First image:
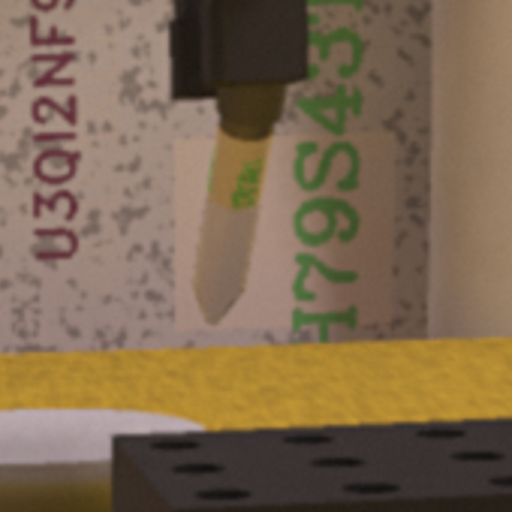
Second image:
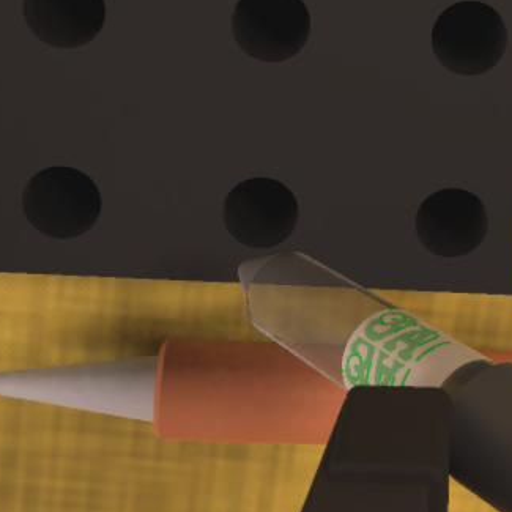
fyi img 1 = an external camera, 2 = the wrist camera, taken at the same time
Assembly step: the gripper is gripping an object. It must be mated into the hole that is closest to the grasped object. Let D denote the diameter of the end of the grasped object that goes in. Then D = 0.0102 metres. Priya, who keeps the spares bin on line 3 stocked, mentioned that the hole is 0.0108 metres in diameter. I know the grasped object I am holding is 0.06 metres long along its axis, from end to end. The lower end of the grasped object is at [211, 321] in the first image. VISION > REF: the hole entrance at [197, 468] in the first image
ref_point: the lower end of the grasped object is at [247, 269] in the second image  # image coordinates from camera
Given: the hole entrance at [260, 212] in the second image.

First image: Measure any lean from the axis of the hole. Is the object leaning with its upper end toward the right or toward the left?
Its upper end is leaning toward the right.
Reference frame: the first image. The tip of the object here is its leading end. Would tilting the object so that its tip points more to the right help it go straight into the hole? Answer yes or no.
yes
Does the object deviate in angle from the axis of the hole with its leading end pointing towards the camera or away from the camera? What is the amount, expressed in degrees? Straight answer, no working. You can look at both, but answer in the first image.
Away, 31.0°
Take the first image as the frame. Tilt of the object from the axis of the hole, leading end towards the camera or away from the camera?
Away
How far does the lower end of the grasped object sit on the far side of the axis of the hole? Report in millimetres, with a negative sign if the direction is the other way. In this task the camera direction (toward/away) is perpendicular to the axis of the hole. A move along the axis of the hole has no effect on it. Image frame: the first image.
0.8
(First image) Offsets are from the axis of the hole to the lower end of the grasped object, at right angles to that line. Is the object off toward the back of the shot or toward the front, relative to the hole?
Toward the back
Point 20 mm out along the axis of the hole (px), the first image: [197, 365]
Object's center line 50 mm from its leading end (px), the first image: [251, 97]
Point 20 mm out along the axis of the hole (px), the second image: [252, 265]
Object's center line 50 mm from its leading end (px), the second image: [507, 434]
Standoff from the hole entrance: 28.3 mm
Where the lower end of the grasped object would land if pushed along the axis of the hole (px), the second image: [259, 194]
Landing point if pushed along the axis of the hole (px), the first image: [211, 467]
